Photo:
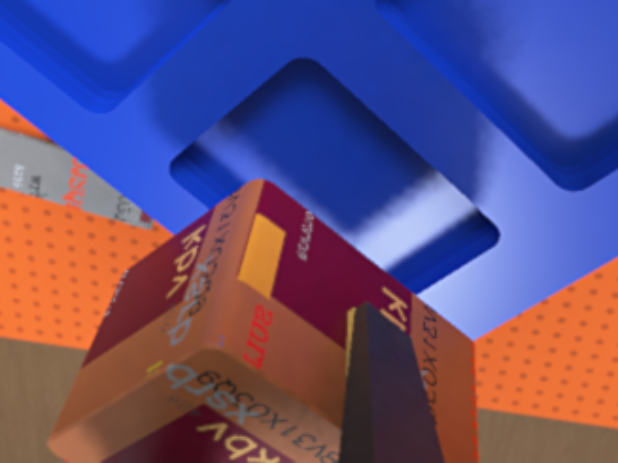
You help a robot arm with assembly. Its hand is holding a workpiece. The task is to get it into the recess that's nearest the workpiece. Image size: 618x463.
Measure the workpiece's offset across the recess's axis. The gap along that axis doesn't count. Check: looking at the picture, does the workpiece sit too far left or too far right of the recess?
Too far left
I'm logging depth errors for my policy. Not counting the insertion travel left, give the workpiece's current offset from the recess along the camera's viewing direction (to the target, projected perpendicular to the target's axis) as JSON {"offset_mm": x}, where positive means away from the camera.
{"offset_mm": 7.3}
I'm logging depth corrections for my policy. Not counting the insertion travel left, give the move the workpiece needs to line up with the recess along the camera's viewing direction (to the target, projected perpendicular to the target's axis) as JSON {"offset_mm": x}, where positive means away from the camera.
{"offset_mm": -7.3}
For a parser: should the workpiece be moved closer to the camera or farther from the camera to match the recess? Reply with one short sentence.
It should be moved closer to the camera.
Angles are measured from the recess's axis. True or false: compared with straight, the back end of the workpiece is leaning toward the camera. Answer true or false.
false
